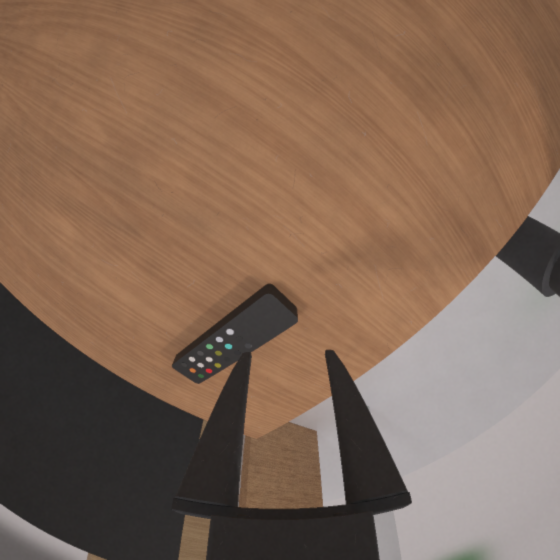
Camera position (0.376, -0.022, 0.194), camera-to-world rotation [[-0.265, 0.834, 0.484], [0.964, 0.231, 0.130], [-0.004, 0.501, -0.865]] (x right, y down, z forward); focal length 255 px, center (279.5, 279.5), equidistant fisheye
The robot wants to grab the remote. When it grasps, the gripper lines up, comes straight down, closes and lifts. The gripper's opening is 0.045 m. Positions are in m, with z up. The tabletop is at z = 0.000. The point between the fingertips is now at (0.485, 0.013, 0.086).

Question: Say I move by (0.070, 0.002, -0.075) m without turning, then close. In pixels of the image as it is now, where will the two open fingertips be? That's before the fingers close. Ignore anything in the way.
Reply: (246, 346) and (291, 345)

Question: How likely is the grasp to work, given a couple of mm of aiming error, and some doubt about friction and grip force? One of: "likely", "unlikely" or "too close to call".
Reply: unlikely
